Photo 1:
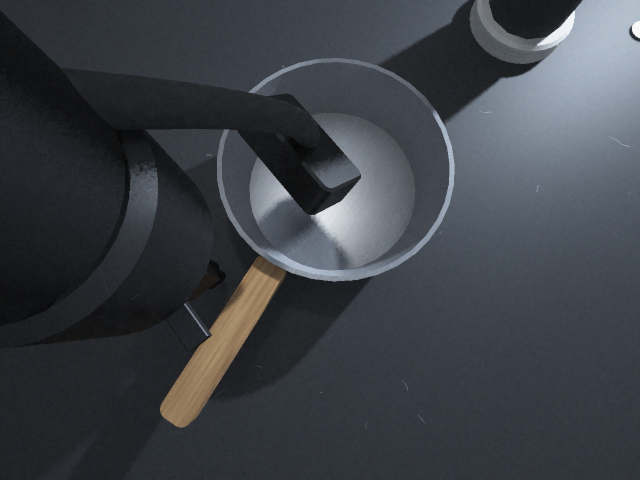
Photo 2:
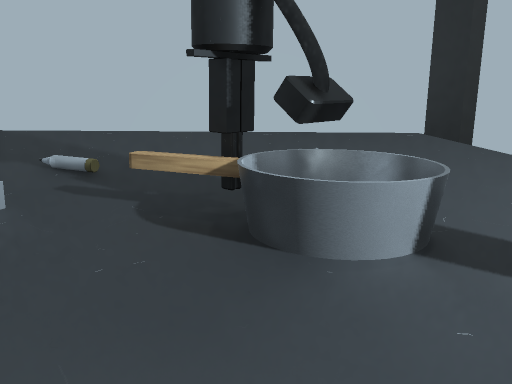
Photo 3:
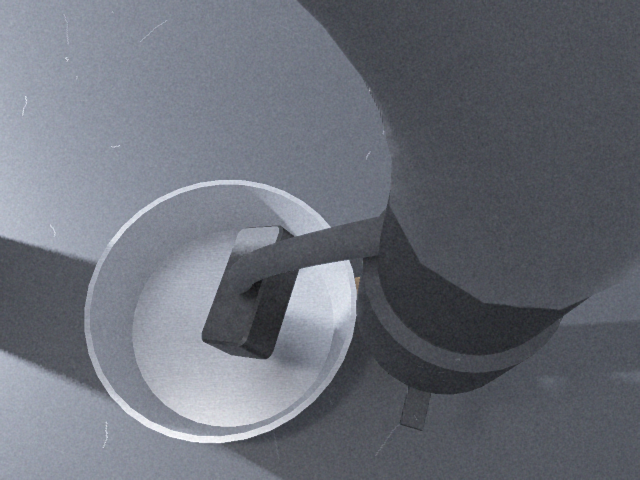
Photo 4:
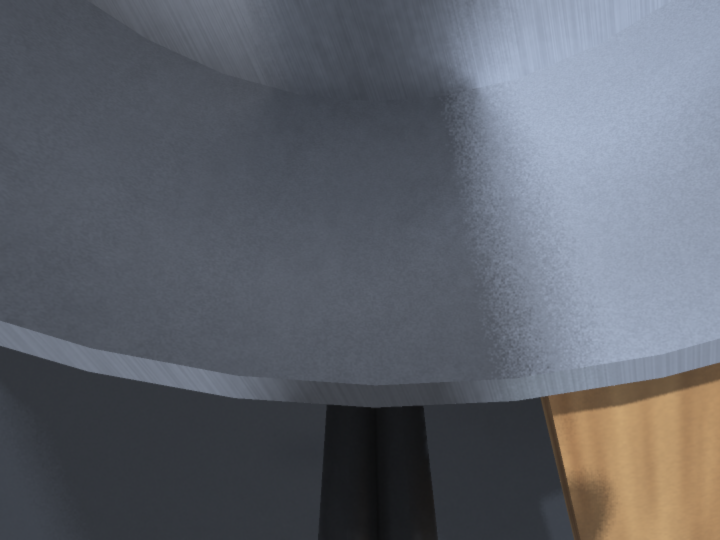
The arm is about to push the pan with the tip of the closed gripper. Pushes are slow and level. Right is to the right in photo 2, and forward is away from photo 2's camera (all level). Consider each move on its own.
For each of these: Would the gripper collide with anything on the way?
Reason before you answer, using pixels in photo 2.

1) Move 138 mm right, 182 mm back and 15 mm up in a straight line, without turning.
Path of the gripper's tip: [231, 188] to [437, 229]
Height above the table: 17 mm to 32 mm
After 30 mm, a finger hits the pan at [261, 152].
Answer: Yes.

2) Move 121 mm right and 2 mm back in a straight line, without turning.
Path of the gripper's tip: [231, 188] to [352, 190]
Height above the table: 17 mm to 17 mm
After 40 mm, a finger hits the pan at [274, 150].
Answer: Yes.
